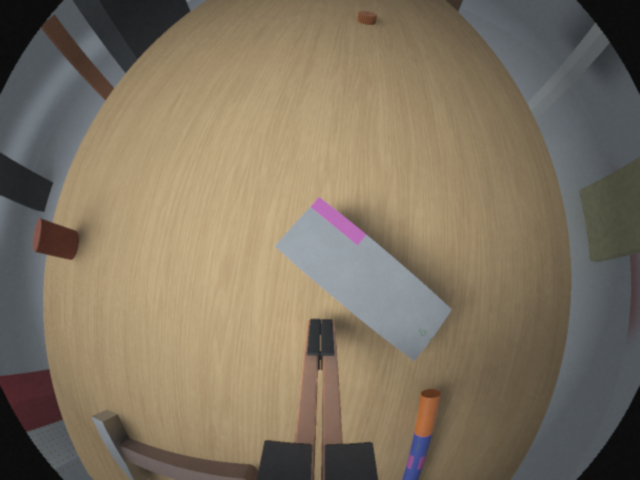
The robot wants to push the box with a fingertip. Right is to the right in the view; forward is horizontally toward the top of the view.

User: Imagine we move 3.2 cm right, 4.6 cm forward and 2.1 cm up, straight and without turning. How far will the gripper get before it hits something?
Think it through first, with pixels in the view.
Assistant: Path of the gripper's tip: (321, 326) to (374, 254)
Height above the table: 0.7 cm to 2.8 cm
After 1.3 cm, a finger hits the box at (345, 306).
Answer: About 1.3 cm

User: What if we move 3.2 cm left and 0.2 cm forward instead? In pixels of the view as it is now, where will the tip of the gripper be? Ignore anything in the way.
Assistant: (273, 323)

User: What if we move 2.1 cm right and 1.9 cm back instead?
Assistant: (352, 352)

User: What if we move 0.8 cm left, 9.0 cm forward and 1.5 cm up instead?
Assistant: (308, 190)

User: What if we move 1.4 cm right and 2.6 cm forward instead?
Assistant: (342, 288)
